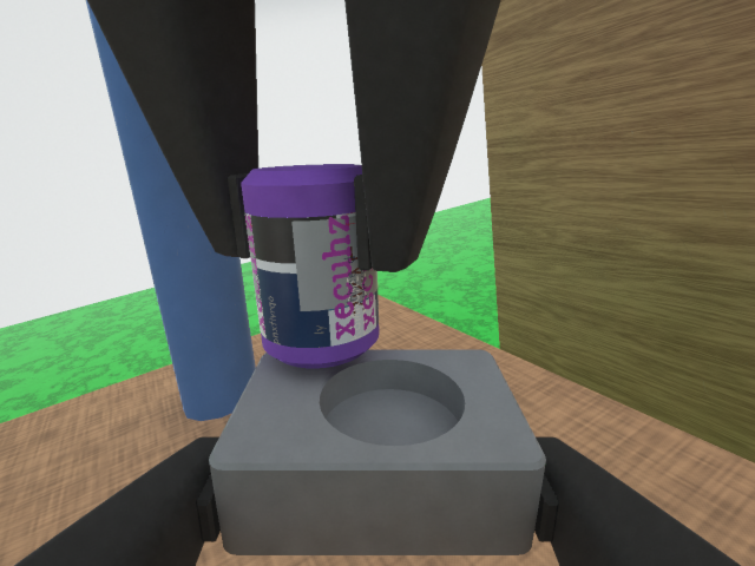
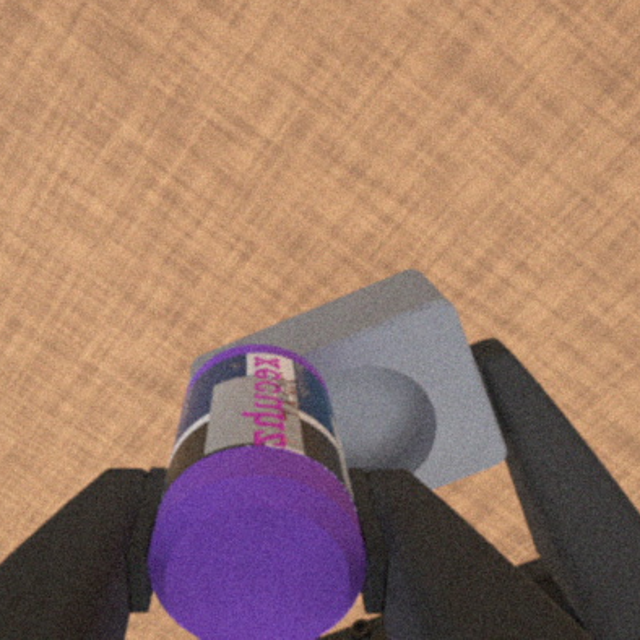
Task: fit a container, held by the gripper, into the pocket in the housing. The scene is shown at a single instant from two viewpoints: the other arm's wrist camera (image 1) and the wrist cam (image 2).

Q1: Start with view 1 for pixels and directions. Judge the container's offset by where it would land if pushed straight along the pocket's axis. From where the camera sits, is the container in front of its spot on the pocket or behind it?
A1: behind

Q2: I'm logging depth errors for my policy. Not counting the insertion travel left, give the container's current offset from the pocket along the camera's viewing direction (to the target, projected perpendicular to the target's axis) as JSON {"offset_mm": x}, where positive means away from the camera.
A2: {"offset_mm": 14}

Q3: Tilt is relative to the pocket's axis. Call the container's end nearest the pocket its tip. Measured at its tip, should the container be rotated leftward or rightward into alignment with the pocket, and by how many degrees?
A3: Leftward, 2°

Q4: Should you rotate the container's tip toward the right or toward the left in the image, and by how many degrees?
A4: Toward the left, 2°

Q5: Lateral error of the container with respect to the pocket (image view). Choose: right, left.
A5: Left

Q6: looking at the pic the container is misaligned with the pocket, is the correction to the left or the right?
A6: to the right

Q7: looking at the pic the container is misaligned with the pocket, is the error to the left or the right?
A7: to the left
